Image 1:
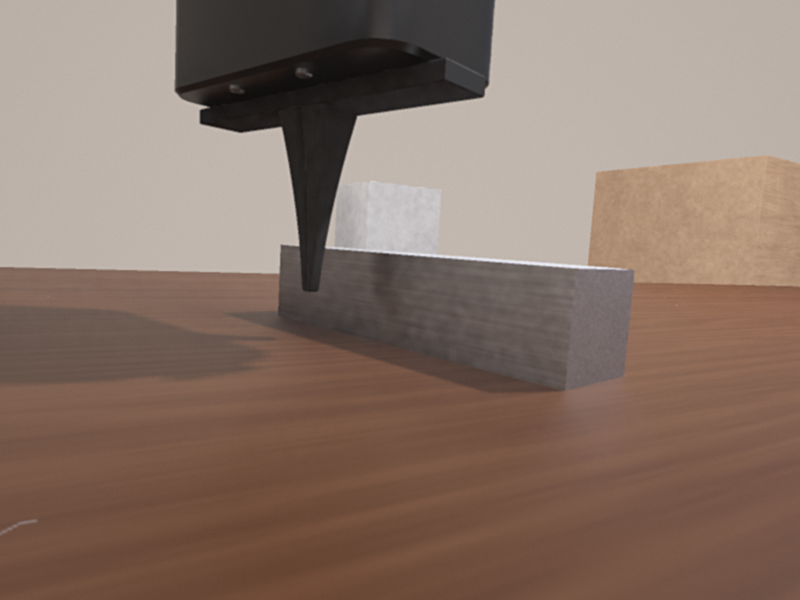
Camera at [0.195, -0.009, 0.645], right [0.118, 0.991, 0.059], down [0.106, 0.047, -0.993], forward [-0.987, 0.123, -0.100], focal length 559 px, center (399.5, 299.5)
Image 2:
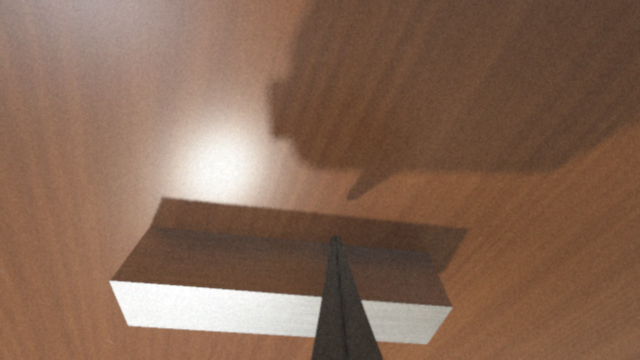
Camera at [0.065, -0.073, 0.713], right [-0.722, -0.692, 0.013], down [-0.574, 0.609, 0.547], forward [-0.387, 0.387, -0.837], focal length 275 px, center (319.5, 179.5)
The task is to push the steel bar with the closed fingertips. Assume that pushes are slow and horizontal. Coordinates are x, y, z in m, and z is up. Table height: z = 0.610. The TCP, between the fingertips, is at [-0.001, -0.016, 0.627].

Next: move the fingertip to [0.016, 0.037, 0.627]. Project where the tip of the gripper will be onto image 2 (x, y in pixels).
[232, 279]

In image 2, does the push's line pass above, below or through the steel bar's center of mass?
Above it

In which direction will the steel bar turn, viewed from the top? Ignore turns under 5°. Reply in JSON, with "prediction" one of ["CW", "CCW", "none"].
{"prediction": "CCW"}

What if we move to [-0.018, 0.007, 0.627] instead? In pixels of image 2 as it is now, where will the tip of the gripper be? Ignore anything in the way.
[326, 280]

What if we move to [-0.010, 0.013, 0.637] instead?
[305, 297]

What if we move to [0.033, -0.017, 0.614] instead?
[279, 176]

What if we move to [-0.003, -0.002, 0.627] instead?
[316, 256]

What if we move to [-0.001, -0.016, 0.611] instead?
[333, 214]

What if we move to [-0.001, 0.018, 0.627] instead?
[284, 276]
